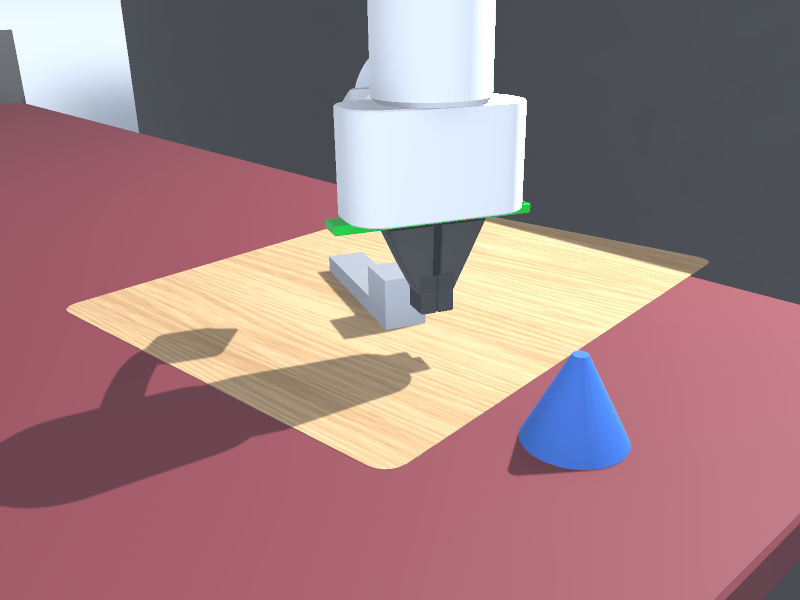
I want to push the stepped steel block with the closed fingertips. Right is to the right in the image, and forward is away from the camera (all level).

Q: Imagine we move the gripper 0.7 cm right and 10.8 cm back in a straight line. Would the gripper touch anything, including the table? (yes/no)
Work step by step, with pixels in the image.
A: Path of the gripper's tip: (431, 307) to (453, 389)
Height above the table: 3.0 cm to 3.0 cm
Nothing is in the way.
Answer: no
